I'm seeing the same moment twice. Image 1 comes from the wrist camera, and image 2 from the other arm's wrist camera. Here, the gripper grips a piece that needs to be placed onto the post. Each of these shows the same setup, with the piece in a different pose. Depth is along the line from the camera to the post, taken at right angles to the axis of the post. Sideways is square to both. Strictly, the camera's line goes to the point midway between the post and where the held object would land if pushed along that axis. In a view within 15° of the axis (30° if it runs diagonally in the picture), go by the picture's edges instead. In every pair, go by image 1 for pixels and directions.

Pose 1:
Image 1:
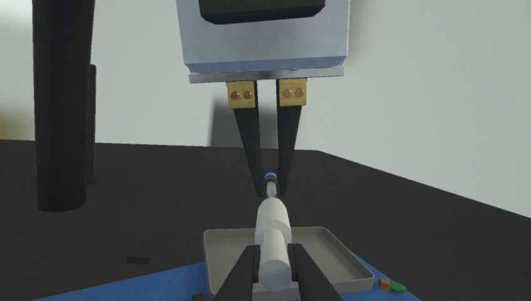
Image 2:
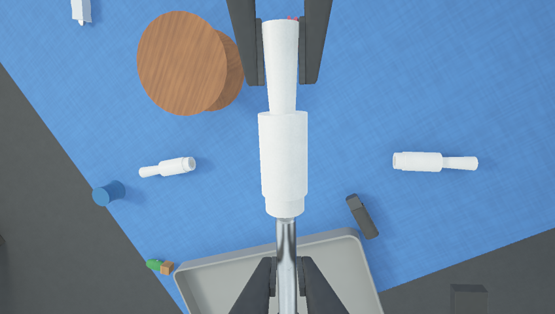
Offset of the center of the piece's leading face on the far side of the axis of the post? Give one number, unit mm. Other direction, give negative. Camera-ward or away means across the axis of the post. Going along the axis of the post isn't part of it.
0.0

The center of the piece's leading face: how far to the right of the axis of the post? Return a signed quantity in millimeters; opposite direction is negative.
0.1

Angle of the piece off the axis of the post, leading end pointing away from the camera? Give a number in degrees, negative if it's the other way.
0
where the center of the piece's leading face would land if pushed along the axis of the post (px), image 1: [272, 206]

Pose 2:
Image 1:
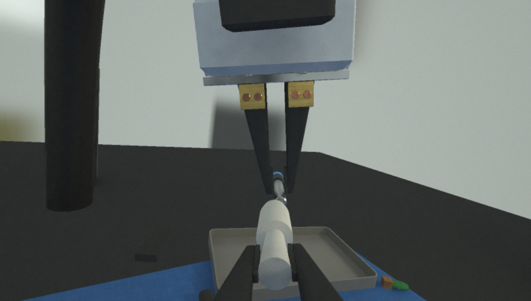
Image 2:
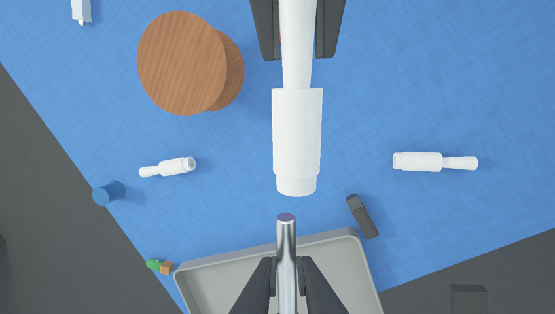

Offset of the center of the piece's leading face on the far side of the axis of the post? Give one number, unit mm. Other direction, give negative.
1.1

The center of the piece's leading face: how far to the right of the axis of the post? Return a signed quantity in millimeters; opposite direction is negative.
-4.9

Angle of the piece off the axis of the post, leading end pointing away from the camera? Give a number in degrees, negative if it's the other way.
2
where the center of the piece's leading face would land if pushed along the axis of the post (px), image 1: [274, 205]

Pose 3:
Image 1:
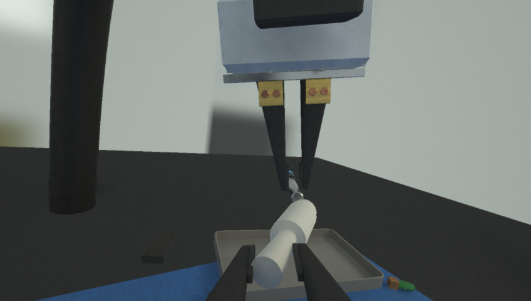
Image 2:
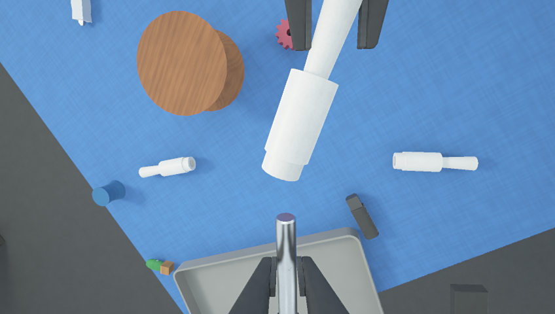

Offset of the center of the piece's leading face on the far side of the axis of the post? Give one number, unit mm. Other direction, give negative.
3.6

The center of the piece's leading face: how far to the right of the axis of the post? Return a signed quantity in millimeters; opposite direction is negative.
0.4
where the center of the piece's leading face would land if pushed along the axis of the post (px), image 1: [300, 202]

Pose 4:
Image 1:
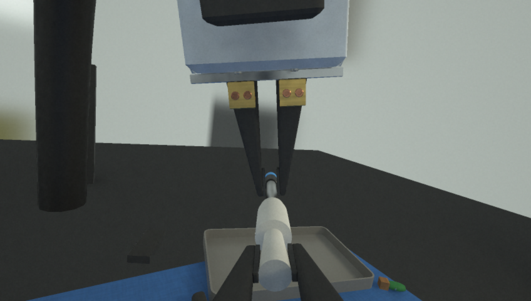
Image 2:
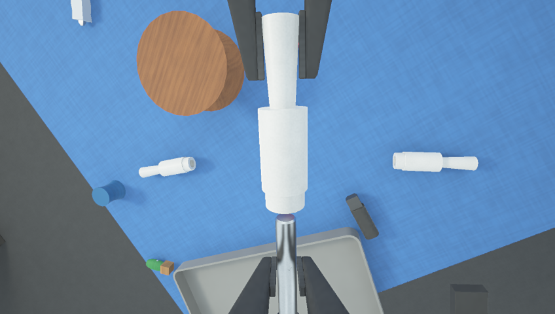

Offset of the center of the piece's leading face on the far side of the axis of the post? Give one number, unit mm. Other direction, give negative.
0.0

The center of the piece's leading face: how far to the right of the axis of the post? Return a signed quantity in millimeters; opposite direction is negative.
0.0

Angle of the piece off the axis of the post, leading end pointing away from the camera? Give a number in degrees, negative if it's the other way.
0
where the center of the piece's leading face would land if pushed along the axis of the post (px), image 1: [272, 205]
